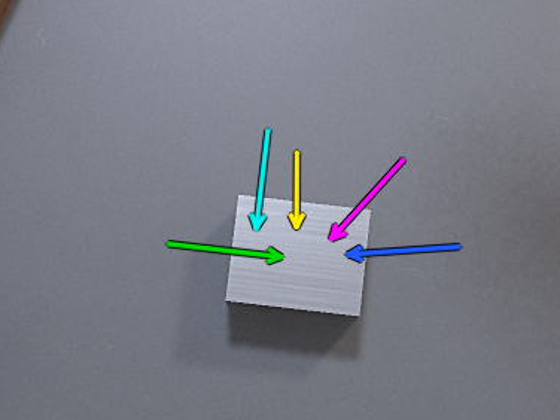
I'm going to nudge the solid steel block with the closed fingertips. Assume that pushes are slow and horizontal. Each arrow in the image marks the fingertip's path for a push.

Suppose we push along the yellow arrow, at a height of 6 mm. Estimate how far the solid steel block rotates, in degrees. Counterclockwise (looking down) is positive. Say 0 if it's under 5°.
0
